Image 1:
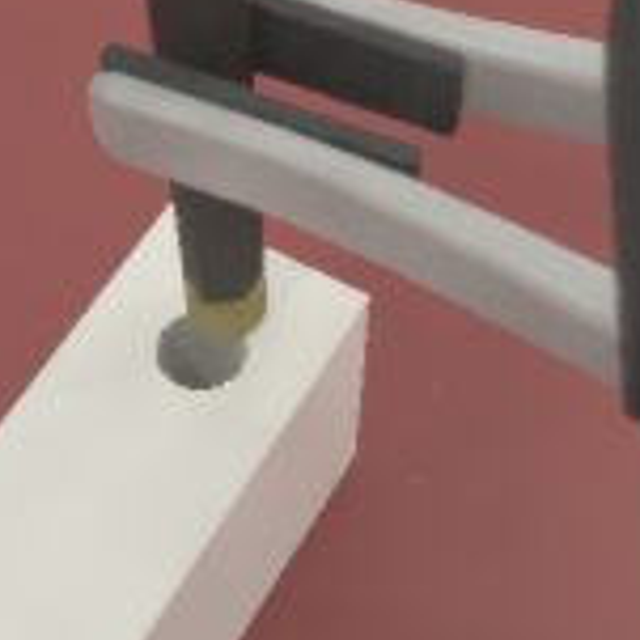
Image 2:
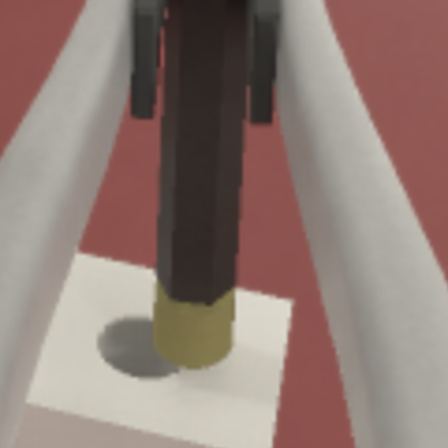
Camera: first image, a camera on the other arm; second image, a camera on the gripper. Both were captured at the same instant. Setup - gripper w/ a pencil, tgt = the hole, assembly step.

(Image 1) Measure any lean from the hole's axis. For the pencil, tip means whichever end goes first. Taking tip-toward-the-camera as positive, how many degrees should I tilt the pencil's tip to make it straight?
5.8 degrees
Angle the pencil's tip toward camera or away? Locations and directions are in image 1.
toward
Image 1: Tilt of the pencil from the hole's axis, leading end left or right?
Right
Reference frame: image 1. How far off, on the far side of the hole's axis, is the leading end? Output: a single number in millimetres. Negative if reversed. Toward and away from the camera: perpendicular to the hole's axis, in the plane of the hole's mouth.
5
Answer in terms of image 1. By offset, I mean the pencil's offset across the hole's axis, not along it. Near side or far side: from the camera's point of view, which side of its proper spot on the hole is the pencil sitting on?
Far side
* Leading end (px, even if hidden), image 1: (227, 308)
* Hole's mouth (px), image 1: (201, 350)
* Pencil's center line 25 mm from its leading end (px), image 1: (216, 192)
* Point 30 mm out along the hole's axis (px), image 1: (198, 185)
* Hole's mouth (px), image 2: (143, 346)
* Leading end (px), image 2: (192, 347)
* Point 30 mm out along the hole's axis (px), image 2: (183, 111)
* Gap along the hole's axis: 1 mm
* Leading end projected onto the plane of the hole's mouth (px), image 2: (190, 357)
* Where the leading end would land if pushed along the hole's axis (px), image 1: (227, 314)
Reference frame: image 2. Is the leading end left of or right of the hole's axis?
Right
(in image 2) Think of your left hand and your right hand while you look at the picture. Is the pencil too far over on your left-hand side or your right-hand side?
It's too far over on the right-hand side.
